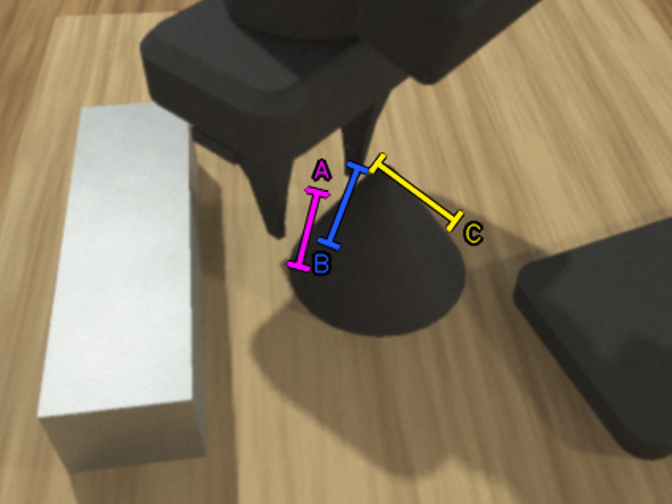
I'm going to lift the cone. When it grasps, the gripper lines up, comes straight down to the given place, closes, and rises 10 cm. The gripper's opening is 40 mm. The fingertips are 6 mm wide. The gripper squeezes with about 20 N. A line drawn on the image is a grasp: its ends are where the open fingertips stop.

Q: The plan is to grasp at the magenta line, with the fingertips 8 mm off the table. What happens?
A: A finger hits the cone on the way in.
